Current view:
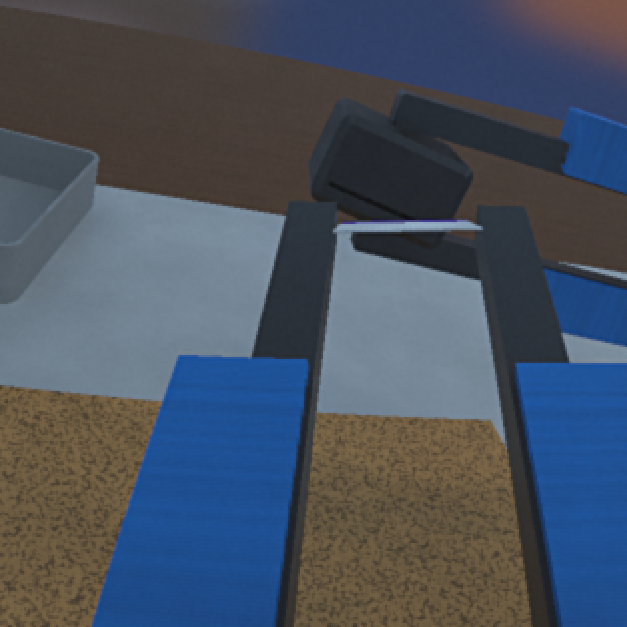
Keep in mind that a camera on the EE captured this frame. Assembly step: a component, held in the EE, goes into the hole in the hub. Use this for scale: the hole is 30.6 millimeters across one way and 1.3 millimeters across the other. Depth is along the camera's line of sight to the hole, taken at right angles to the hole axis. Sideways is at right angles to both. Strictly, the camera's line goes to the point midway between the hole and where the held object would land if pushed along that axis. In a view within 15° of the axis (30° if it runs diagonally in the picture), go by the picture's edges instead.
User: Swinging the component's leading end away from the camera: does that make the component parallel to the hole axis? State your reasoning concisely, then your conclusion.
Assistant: Leading end at [404, 221]
30 mm back along its center line: [407, 227]
If it were straight, that would be at [422, 261]
The difference has a component of 35.9 px toward the camera
At about 4.39 px/mm, that's 35.9 / 4.39 = 8.2 mm
Its tail end leans asin(8.2 / 30) = 16° that way, so its leading end points away from the camera
Answer: No
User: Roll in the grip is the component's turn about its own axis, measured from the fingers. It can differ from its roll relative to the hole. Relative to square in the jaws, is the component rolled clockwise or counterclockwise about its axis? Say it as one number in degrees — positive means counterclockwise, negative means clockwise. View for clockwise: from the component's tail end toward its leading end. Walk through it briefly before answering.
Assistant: Across its leading end, its midline runs from [346, 222] to [461, 220]
Square in the fingers, that would run from [346, 219] to [461, 222]
So it's rolled about 2° counterclockwise
Answer: 2
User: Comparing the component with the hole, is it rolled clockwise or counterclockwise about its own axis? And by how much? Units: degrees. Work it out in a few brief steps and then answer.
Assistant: Across its leading end, its midline runs from [346, 222] to [461, 220]
Matched to the hole, that would run from [351, 196] to [456, 245]
So it's rolled about 26° counterclockwise
Answer: Counterclockwise, 26°
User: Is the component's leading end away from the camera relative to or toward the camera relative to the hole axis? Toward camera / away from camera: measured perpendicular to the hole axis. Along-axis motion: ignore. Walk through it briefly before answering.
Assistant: Leading end at [404, 221], hole at [378, 205]
Gap along the axis ≈ 31.1 mm
Pushed straight in, it lands at [389, 189]
Its miss has a component of 9.8 px toward the camera
Scale that way ≈ 3.35 px/mm
Offset = 9.8 / 3.35 = 2.9 mm
Answer: Toward
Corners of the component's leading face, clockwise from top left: [346, 220], [461, 218], [461, 221], [346, 223]
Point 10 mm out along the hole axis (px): [382, 214]
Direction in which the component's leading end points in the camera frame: [-0.01, -0.07, 1.00]
